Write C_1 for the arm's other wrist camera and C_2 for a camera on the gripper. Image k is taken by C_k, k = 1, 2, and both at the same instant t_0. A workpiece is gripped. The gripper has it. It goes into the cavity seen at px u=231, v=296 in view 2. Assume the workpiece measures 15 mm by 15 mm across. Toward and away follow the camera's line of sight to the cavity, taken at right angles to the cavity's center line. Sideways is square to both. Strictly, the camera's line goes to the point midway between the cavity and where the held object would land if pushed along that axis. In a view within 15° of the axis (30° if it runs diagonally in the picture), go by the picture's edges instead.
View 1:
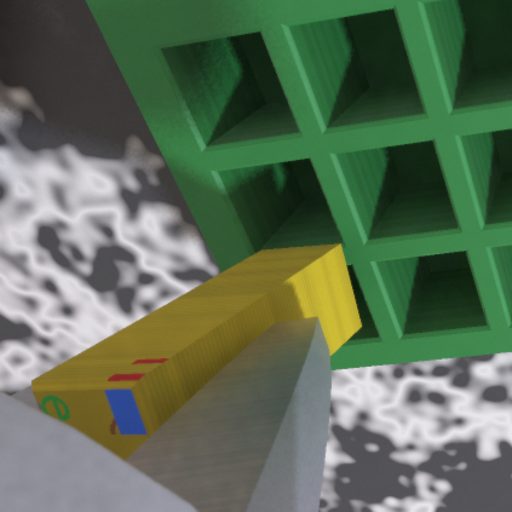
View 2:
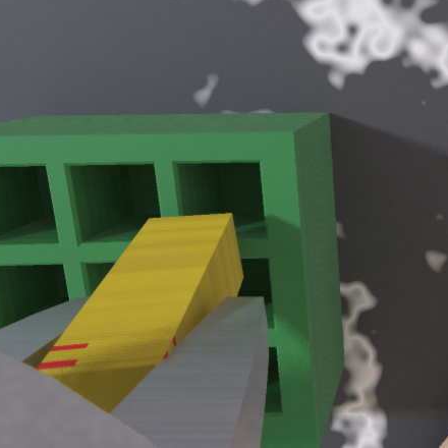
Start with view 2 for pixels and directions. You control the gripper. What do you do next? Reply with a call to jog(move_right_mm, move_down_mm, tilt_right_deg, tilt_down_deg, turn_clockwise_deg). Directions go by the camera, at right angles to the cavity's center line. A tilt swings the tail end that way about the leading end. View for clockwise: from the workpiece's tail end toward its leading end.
jog(3.5, 12.9, -6, -12, 0)
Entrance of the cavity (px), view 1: [279, 209]
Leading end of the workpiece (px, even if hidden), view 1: [314, 286]
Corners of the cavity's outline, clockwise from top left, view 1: [215, 173], [308, 159], [341, 245], [254, 256]
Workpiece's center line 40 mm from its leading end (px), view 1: [110, 435]
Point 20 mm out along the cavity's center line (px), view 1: [214, 278]
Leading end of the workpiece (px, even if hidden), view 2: [199, 246]
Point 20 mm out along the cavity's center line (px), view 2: [190, 344]
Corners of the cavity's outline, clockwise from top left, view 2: [187, 261], [267, 259], [273, 329], [196, 332]
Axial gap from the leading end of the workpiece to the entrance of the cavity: 4.5 mm
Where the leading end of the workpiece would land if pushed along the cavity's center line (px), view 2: [208, 239]
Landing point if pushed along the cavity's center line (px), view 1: [325, 271]
